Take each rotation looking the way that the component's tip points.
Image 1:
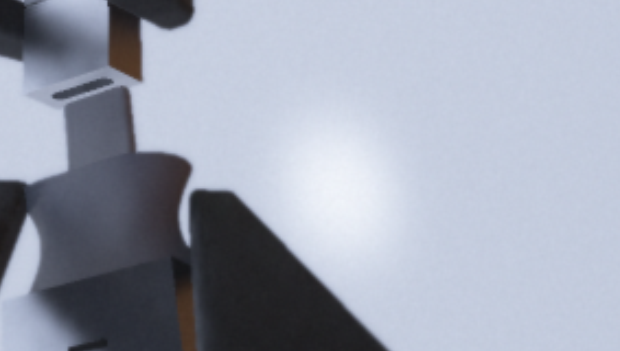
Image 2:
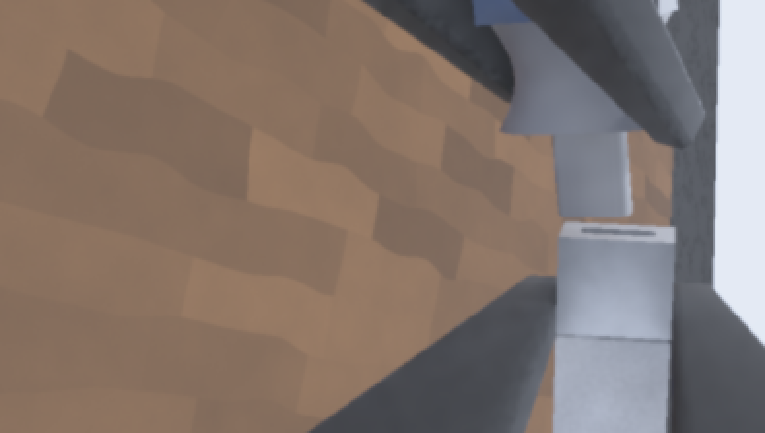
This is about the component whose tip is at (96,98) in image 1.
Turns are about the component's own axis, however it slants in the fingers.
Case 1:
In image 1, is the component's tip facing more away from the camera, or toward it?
Away
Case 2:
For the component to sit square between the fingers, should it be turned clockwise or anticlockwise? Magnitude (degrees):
Clockwise, 28.8 deg
